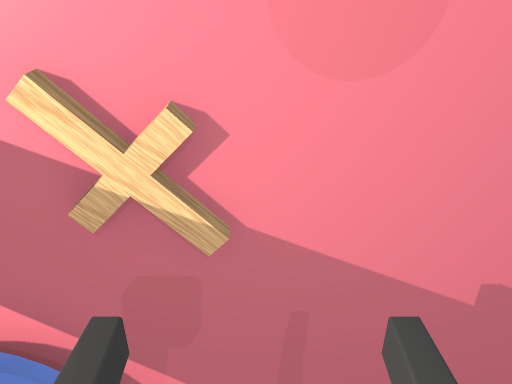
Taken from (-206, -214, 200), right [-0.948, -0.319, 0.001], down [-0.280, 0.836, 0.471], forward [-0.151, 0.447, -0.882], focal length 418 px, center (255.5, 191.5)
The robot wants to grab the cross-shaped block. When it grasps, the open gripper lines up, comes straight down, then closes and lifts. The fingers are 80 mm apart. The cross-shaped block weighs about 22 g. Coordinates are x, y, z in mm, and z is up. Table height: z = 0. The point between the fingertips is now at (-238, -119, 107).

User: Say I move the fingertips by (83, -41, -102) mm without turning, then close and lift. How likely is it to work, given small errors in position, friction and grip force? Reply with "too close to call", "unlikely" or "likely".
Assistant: unlikely

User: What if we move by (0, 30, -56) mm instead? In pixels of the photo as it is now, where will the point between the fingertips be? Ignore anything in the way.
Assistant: (234, 287)

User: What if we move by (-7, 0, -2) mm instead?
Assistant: (277, 337)

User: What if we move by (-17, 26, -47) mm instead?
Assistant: (274, 304)
